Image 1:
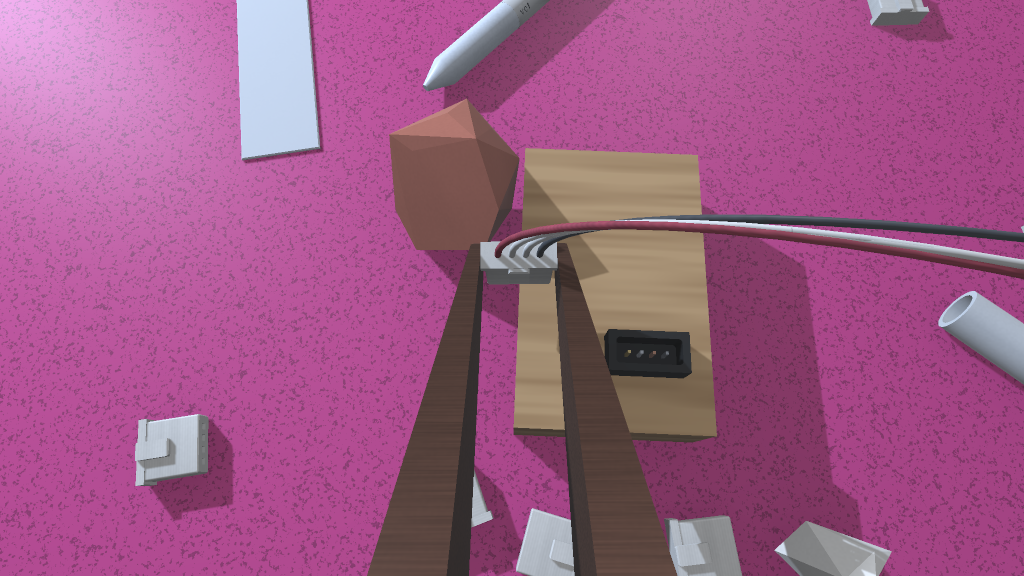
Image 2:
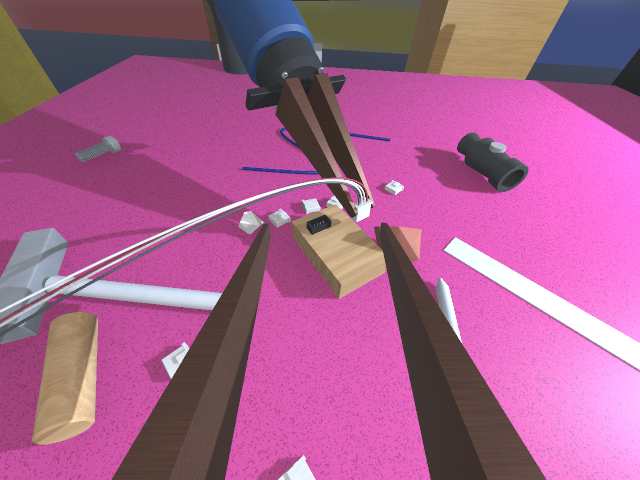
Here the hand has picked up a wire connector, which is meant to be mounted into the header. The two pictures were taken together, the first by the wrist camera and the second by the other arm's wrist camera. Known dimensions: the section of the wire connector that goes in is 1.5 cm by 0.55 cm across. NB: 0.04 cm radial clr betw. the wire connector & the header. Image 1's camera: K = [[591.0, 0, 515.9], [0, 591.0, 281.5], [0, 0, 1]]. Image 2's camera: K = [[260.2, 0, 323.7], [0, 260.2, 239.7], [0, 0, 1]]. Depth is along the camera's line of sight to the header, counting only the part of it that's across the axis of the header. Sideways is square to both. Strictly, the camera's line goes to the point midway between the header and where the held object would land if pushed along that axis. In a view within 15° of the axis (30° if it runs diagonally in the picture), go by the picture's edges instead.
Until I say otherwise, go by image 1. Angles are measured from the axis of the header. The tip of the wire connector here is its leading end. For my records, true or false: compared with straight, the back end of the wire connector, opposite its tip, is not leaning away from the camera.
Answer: True

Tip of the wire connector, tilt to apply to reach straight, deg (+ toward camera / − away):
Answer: 5°

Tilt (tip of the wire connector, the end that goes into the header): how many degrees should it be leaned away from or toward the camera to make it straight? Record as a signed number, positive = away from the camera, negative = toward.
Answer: -5°

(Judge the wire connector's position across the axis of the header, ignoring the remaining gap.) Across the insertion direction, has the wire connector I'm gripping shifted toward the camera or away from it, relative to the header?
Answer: It has shifted away from the camera.

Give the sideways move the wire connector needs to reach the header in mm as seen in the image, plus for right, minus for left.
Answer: +35 mm

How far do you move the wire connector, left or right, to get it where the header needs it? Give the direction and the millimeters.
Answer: 35 mm right

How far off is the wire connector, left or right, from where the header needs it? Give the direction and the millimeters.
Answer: 35 mm left

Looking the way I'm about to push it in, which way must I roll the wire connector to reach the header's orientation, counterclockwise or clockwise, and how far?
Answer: Clockwise, 3°.
